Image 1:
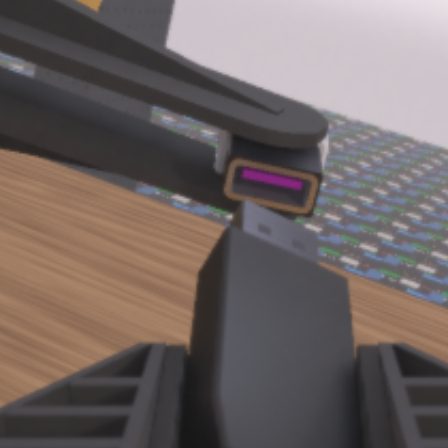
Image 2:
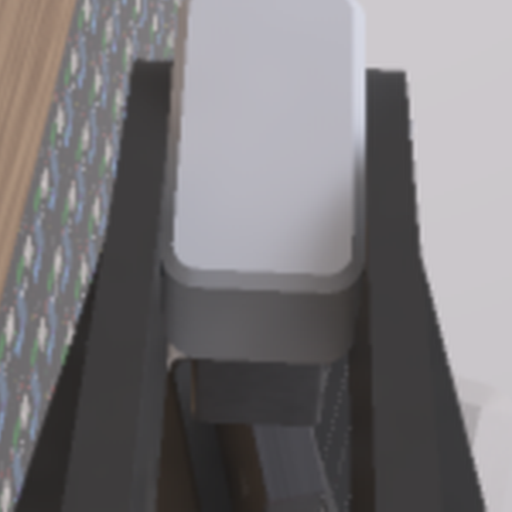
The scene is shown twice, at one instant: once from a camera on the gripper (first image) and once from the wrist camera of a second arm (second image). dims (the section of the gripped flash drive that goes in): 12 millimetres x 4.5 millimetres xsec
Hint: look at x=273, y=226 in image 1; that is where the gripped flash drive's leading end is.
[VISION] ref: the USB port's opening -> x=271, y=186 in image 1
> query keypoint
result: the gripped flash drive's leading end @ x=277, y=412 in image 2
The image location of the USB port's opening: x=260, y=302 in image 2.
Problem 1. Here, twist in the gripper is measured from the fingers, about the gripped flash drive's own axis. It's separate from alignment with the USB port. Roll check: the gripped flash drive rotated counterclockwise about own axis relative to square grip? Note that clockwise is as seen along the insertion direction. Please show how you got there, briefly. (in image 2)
Across its tip, its midline runs from x=247, y=417 to x=308, y=406
Square in the fingers, that would run from x=247, y=401 to x=308, y=422
So it's rolled about 28° clockwise
=> No
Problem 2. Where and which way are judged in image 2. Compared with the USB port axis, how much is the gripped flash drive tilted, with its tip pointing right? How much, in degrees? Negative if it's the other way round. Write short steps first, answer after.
Tip at x=277, y=412
20 mm back along its center line: x=236, y=499
If it were straight, that would be at x=272, y=508
The difference has a component of 35.9 px left
At about 12.8 px/mm, that's 35.9 / 12.8 = 2.8 mm
Its rear end leans asin(2.8 / 20) = 8° that way, so its tip points right
=> +8
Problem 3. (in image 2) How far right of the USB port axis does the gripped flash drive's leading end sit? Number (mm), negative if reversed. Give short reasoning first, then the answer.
Tip at x=277, y=412, USB port at x=260, y=302
Gap along the axis ≈ 18.7 mm
Pushed straight in, it lands at x=284, y=302
Its miss has a component of 23.8 px right
Scale that way ≈ 15.57 px/mm
Offset = 23.8 / 15.57 = 1.5 mm
=> +1.5
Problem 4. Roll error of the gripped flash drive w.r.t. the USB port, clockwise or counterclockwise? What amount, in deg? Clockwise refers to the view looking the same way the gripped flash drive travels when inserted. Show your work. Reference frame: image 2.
Across its tip, its midline runs from x=247, y=417 to x=308, y=406
Matched to the USB port, that would run from x=246, y=408 to x=309, y=415
So it's rolled about 15° clockwise
=> 15° clockwise
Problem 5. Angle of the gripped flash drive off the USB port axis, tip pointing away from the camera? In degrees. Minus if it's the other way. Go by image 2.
-1
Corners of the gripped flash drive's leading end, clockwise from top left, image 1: x=243, y=197, x=318, y=232, x=302, y=254, x=229, y=221
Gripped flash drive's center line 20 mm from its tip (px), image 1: x=272, y=312
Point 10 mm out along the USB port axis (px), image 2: x=258, y=363
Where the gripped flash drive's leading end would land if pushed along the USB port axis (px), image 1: x=273, y=178
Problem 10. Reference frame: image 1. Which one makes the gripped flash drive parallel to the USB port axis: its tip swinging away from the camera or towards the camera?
Away
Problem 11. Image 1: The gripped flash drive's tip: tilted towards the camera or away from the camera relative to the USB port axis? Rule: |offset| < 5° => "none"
Towards
